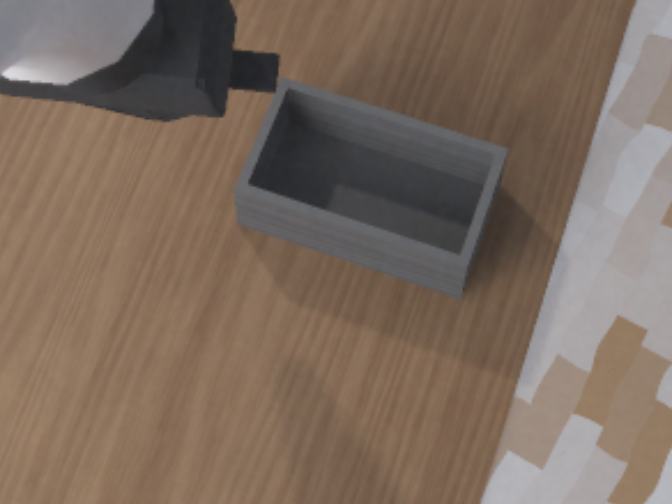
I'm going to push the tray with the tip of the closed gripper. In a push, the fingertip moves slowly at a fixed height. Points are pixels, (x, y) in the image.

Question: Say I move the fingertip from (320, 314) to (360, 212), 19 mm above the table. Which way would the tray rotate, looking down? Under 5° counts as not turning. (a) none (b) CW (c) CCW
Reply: a
